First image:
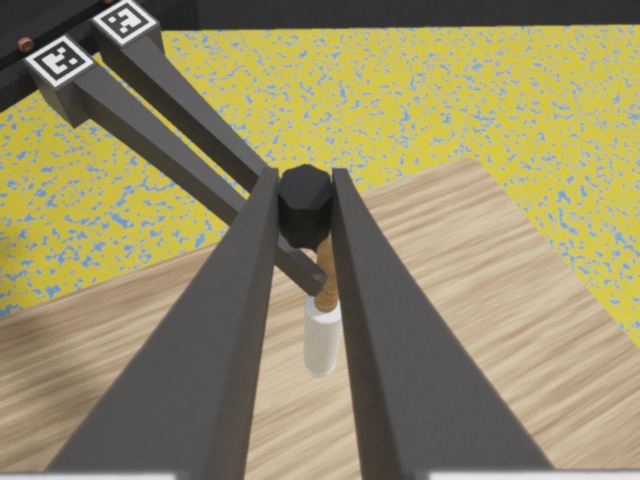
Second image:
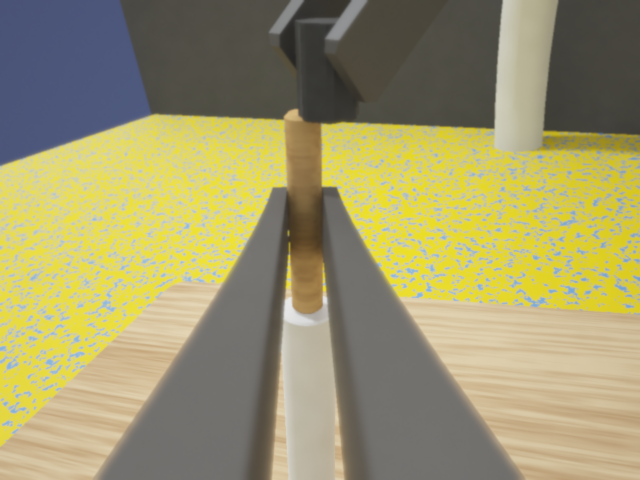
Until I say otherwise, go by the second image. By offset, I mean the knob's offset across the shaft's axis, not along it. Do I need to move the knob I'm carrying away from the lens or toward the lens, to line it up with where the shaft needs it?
I need to move it away from the lens.

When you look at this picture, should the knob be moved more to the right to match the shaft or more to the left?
left

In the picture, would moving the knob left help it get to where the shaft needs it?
Yes

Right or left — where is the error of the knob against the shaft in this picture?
Right
